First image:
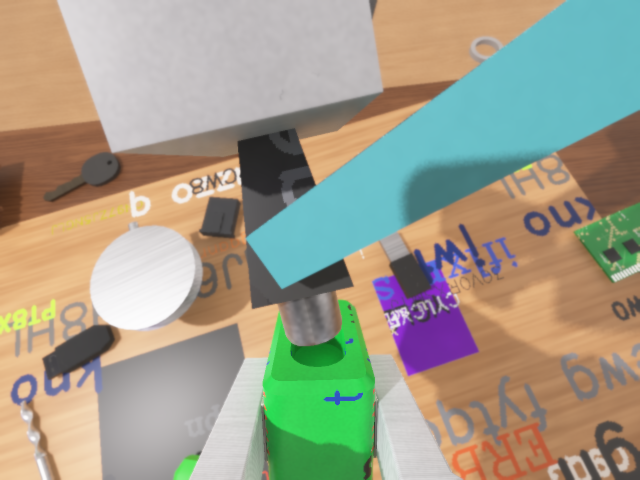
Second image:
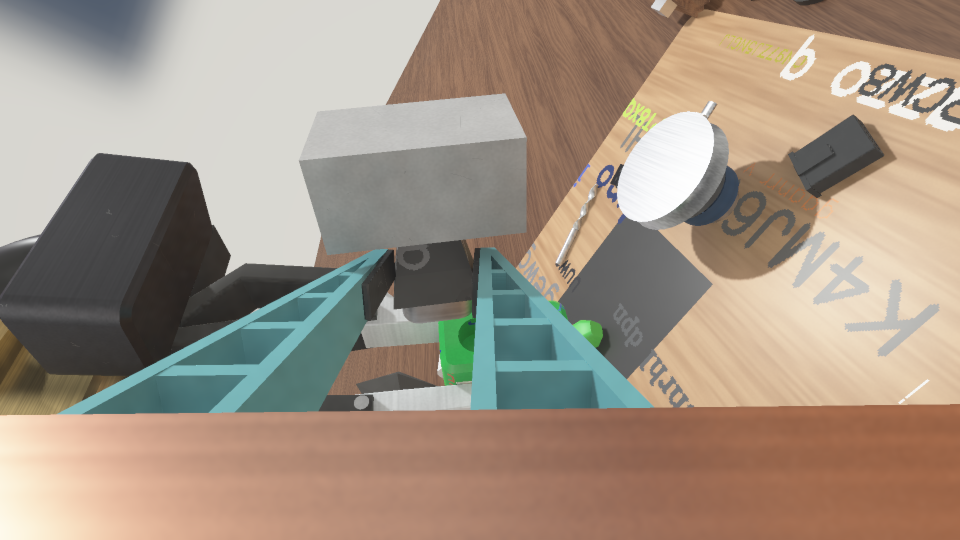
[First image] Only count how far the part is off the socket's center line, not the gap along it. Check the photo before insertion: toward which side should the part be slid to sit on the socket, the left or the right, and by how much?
The right, 0.8 mm

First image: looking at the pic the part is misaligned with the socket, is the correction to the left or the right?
to the right

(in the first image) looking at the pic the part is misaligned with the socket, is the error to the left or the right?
to the left

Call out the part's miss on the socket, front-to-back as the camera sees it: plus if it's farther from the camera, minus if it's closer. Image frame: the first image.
-16.9 mm

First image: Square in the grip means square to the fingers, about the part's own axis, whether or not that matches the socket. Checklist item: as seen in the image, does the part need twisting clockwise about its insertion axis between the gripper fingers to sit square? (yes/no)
Yes

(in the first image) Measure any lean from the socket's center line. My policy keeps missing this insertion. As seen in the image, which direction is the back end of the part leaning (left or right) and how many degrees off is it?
Left, 11 degrees

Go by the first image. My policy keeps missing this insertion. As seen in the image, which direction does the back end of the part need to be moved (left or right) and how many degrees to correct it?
Right, 11 degrees

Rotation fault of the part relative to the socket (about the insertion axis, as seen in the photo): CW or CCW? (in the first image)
CCW
